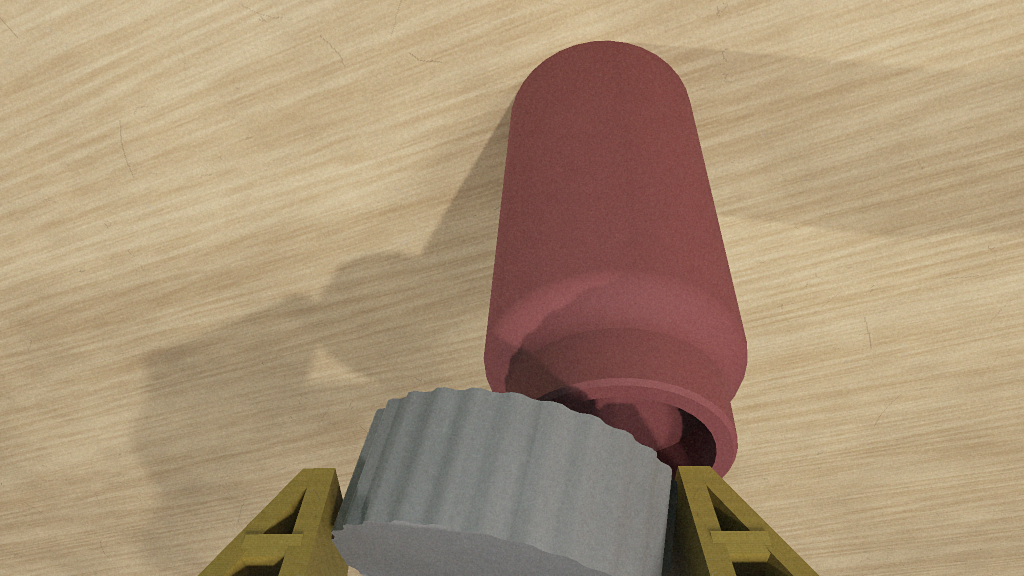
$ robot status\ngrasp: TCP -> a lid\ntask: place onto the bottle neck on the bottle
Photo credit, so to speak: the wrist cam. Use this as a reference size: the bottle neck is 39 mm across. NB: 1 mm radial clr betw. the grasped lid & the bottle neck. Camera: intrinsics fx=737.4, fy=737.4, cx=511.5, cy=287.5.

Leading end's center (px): (520, 467)
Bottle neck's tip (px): (618, 456)
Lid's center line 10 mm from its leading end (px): (505, 532)
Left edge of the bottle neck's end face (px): (506, 455)
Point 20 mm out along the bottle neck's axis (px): (624, 572)
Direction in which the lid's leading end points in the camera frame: [0.22, -0.79, 0.57]
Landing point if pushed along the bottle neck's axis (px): (523, 419)
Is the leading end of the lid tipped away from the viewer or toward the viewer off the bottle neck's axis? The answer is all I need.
Toward
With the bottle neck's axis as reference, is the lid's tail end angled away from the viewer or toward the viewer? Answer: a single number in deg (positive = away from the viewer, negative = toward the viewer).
+10
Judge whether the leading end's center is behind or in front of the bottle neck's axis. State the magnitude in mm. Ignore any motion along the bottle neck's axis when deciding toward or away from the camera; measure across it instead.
10.1 mm in front
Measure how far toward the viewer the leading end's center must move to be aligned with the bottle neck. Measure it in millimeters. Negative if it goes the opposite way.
-10.1
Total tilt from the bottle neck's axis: 14°
